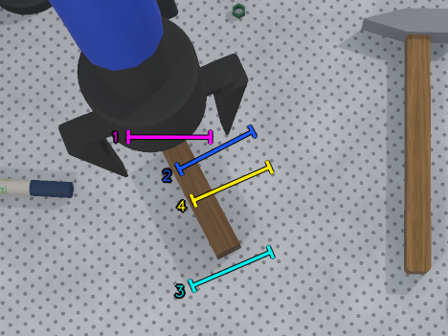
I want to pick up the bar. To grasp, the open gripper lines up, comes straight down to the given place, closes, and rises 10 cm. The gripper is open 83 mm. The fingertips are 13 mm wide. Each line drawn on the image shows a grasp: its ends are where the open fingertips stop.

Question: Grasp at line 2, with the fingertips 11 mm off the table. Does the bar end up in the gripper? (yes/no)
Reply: no
